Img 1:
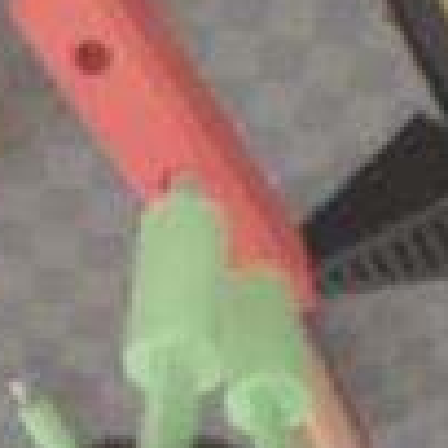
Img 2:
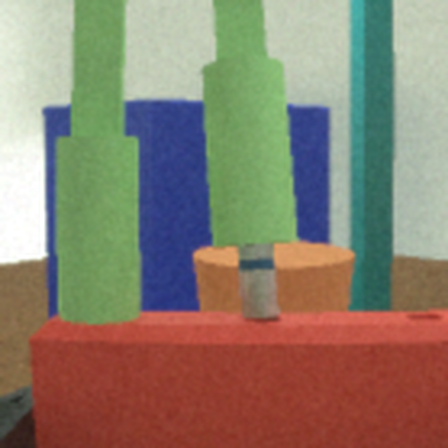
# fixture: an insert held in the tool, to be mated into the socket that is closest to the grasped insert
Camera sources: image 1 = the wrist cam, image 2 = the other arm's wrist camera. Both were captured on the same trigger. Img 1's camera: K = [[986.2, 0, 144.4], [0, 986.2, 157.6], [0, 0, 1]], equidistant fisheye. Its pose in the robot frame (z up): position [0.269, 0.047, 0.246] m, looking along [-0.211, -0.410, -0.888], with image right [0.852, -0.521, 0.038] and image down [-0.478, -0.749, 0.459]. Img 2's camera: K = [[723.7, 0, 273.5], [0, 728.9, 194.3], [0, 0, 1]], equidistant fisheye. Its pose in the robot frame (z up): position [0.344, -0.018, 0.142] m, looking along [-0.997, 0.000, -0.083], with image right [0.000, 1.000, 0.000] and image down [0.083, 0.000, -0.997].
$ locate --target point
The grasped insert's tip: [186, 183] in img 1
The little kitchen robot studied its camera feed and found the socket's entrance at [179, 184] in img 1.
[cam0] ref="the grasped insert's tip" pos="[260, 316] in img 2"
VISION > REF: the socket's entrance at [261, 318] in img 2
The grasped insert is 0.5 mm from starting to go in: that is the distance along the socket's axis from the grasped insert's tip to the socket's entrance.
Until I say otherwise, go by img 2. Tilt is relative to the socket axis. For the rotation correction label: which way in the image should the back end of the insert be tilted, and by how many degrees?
Right, 4°
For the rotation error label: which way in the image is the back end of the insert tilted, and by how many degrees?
Left, 4°
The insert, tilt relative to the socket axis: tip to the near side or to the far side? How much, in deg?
near side, 7°
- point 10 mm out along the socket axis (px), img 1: [180, 219]
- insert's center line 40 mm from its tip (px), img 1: [173, 384]
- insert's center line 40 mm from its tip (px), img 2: [241, 48]
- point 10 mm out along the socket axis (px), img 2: [261, 250]
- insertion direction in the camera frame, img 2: [0.00, 1.00, 0.02]
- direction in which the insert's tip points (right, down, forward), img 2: [0.07, 0.99, -0.09]
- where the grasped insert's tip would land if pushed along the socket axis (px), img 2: [260, 320]
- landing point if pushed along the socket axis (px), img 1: [186, 181]
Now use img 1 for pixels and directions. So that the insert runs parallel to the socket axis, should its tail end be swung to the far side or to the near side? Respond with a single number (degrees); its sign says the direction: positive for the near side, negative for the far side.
7
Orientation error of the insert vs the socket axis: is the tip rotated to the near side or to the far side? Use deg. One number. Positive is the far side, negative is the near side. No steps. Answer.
-7
